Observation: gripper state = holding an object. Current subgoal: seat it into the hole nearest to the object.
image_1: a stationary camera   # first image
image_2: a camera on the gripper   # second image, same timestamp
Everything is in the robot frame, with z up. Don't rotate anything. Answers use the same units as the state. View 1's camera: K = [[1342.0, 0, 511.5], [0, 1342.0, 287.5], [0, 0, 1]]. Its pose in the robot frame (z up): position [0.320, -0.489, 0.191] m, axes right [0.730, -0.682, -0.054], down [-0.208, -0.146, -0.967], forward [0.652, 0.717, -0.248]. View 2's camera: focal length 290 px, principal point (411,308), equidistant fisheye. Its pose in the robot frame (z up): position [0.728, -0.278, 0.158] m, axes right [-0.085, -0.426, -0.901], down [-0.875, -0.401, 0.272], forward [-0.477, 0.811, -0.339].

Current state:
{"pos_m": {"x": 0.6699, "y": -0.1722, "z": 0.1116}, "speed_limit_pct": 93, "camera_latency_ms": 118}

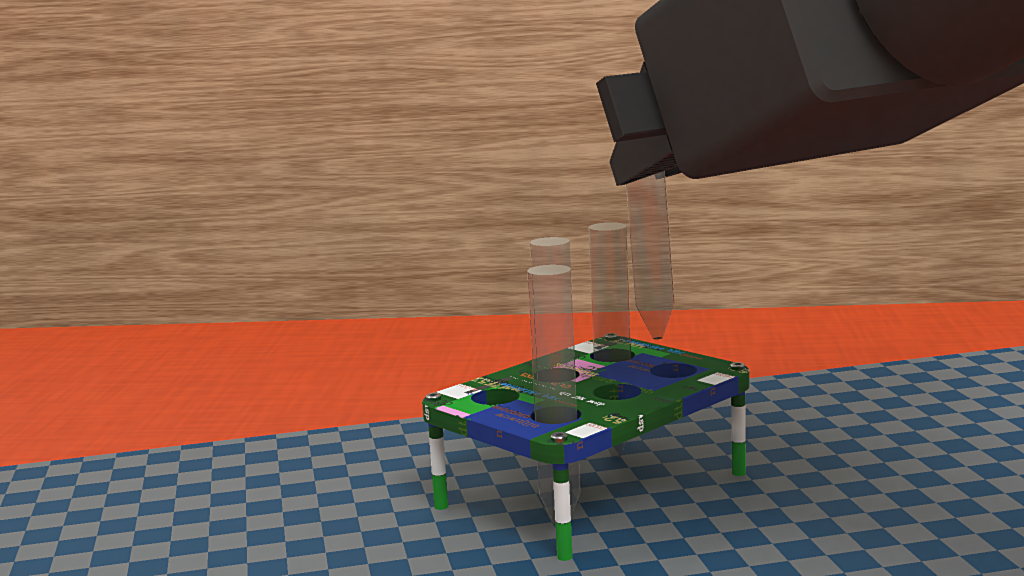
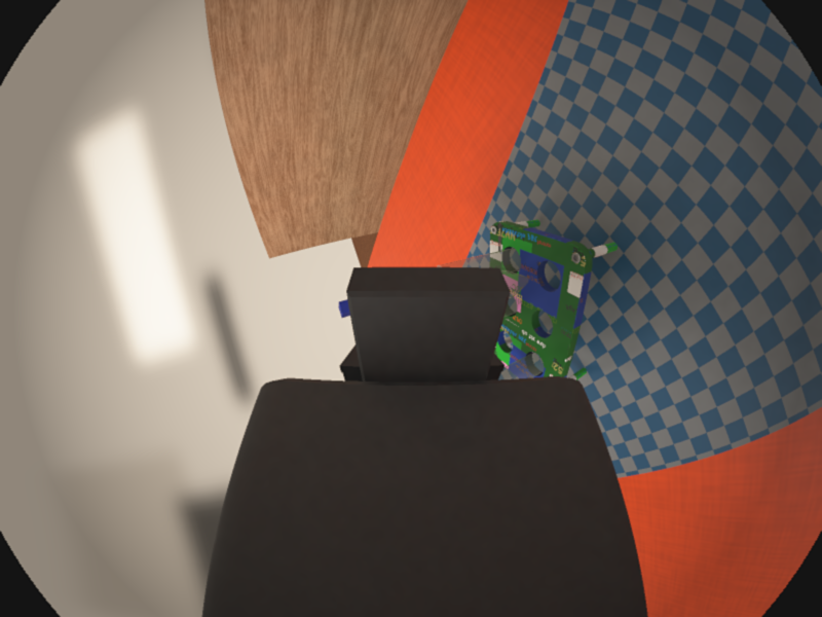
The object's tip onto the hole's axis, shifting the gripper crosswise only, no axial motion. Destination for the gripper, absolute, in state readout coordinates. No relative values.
{"x": 0.6713, "y": -0.1780, "z": 0.1116}

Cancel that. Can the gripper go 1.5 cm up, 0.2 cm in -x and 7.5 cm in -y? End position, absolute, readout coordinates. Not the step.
{"x": 0.6679, "y": -0.2472, "z": 0.1266}
